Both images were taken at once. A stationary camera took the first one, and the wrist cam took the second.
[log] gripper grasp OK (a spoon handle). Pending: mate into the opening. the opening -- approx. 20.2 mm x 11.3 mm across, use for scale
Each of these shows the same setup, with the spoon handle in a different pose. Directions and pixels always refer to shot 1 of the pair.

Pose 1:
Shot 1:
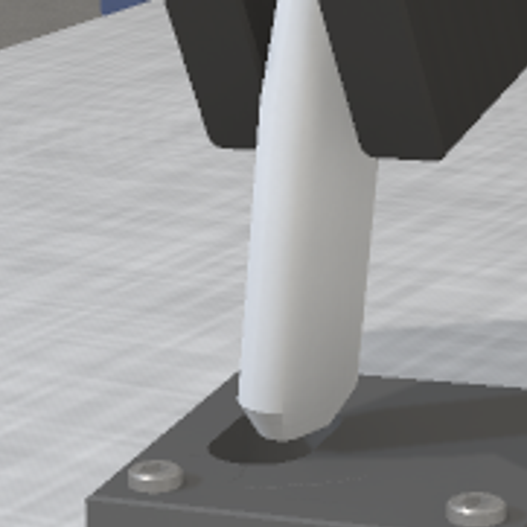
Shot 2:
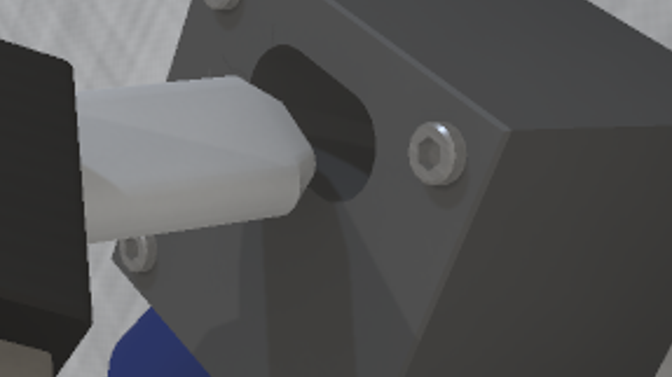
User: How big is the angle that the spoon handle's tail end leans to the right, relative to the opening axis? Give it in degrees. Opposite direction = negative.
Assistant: 4.7
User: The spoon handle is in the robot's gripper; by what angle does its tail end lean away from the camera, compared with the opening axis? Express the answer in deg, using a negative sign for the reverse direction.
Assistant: -1.8
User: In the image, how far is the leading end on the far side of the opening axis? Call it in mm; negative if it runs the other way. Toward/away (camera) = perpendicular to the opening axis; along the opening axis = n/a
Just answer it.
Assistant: -1
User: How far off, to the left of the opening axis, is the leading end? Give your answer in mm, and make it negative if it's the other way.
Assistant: -2
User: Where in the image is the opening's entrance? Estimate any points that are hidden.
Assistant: x=275, y=433
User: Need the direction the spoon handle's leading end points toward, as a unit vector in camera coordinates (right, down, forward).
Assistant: [-0.02, 0.89, 0.46]

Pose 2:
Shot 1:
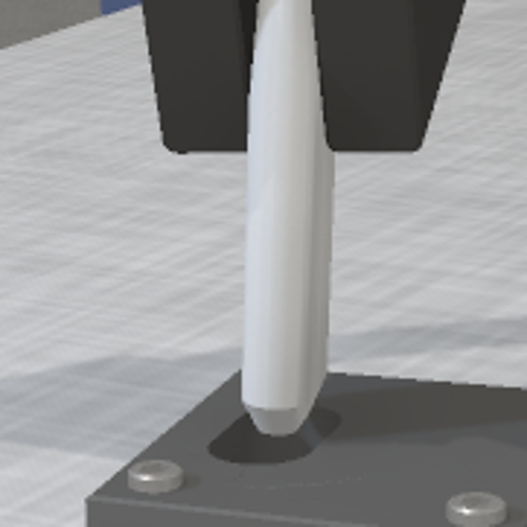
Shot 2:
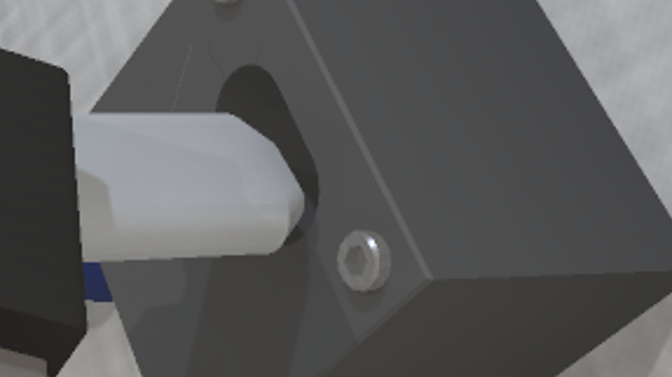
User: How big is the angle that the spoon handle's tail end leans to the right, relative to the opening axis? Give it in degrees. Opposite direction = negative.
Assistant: 2.0
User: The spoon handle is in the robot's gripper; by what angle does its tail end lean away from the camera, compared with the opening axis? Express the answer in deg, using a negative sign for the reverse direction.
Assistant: -0.7
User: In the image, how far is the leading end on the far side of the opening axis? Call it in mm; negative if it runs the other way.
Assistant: 4
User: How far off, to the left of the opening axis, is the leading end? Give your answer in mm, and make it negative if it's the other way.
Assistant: -1
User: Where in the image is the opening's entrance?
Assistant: x=275, y=433
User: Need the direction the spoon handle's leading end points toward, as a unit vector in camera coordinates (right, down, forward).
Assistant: [0.03, 0.90, 0.44]
